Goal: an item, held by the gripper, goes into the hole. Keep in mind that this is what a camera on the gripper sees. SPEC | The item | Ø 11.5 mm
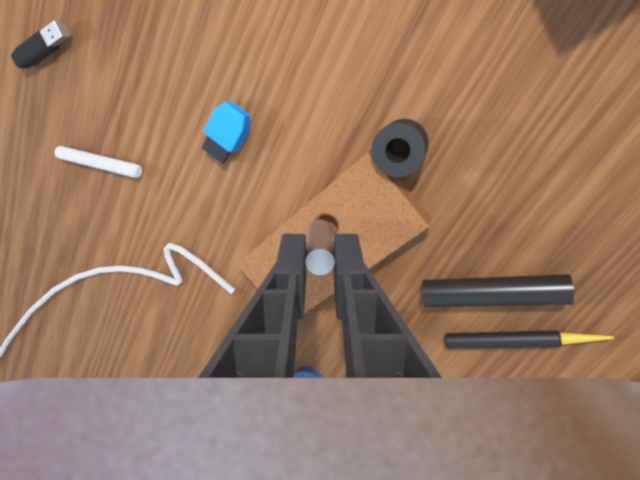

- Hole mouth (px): (326, 227)
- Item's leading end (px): (320, 231)
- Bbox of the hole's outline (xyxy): [314, 215, 337, 238]
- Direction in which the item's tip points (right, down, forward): [0.00, -0.39, 0.92]
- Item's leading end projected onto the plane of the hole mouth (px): (325, 225)
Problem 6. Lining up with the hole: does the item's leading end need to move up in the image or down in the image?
Down
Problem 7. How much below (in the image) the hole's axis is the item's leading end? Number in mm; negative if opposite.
-1
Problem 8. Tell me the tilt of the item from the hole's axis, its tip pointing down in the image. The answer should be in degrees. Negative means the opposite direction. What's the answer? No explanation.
-2
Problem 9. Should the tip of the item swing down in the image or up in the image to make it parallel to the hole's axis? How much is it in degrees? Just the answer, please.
Down, 2°
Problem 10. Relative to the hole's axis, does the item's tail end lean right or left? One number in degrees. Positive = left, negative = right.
-17
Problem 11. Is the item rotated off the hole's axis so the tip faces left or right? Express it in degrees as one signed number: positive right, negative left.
-17
